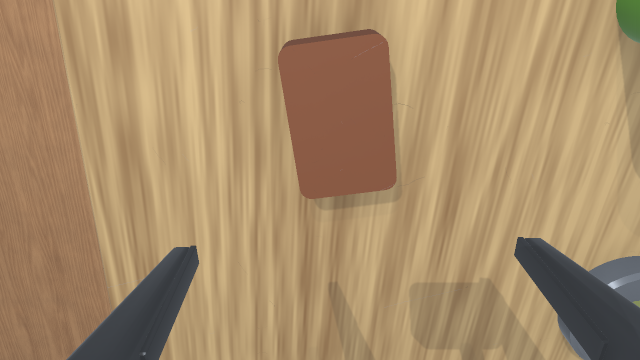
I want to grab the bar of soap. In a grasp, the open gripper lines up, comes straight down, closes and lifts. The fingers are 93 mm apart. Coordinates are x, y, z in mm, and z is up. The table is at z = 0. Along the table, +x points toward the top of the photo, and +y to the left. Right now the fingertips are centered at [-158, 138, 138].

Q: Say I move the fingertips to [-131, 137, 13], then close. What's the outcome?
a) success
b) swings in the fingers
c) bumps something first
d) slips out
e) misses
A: a
